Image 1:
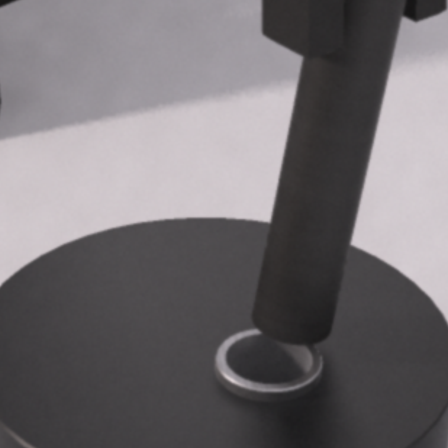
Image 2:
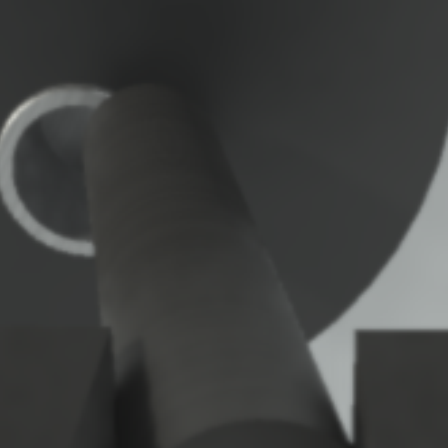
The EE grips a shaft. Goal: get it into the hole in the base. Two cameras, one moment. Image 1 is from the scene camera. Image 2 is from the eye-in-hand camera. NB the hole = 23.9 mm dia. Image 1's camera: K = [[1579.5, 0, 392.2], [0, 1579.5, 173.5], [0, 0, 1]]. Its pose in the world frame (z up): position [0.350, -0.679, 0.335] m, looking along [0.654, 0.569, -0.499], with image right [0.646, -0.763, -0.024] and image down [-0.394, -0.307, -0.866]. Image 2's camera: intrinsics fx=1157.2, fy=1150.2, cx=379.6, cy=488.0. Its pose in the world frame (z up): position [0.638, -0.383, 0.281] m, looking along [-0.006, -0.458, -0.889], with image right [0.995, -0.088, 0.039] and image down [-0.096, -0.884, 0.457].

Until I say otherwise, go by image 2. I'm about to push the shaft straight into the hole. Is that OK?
No. Swing the shaft's back end 7° left, pivoting on its tip. Shift the shaft 10.2 mm left and 8.1 mm away from the camera. Then slide it straight in.

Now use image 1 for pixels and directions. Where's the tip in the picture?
[291, 322]

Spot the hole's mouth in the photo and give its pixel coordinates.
[269, 358]

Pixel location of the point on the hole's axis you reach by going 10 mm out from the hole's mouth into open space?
[271, 328]

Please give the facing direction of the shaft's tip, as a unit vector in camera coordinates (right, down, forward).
[-0.20, 0.88, 0.44]

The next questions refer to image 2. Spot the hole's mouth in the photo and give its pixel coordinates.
[83, 175]

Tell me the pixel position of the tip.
[151, 152]

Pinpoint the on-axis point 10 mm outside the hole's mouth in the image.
[78, 192]

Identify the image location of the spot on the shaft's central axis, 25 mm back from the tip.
[165, 203]

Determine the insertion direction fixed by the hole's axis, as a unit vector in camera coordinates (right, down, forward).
[-0.14, -0.51, 0.85]

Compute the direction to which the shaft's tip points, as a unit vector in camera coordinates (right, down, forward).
[-0.24, -0.54, 0.80]

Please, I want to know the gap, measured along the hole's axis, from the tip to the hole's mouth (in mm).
4.3

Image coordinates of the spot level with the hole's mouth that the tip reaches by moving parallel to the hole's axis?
[152, 145]

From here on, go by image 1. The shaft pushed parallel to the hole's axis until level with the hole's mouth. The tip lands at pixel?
[290, 335]
